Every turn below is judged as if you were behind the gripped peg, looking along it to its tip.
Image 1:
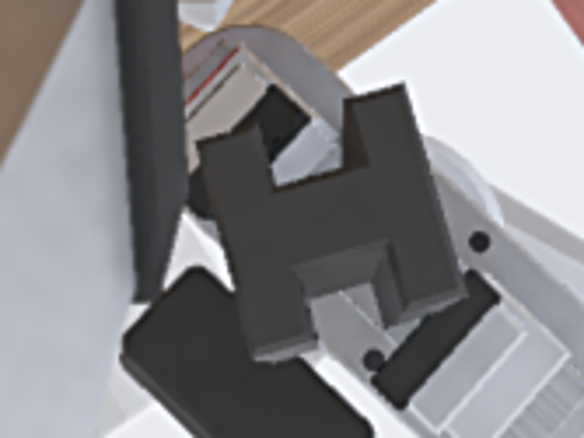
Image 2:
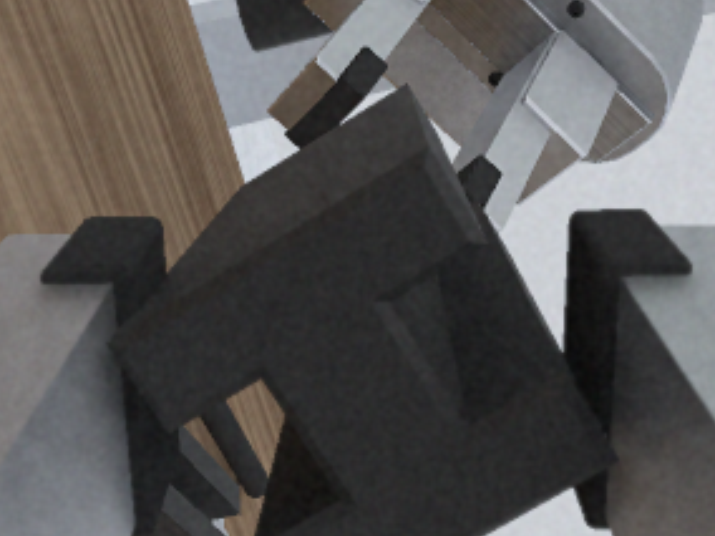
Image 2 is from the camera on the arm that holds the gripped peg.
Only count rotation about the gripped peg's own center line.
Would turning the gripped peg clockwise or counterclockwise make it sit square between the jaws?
clockwise
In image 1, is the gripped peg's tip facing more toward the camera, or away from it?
toward
